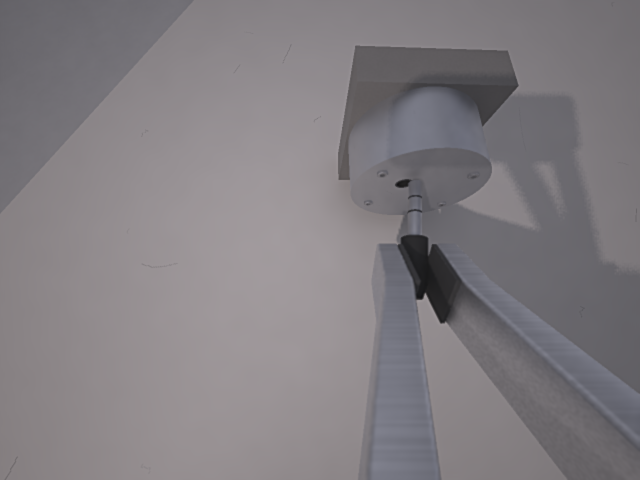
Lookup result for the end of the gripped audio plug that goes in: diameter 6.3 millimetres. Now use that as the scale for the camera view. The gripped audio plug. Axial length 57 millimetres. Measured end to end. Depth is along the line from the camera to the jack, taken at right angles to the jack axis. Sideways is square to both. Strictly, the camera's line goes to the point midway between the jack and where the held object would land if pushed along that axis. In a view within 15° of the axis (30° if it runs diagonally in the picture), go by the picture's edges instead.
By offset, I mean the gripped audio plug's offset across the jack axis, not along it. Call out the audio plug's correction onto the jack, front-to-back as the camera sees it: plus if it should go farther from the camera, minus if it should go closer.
+3.8 mm

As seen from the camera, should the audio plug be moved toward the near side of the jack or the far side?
far

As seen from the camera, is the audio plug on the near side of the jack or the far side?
near

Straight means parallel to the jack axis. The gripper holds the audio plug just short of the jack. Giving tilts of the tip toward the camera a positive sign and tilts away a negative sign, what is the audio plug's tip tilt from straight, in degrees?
-3°

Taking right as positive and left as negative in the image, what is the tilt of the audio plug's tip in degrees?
7°

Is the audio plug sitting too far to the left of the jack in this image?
No

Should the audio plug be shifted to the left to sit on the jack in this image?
Yes

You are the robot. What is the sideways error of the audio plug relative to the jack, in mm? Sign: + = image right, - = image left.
+5.5 mm
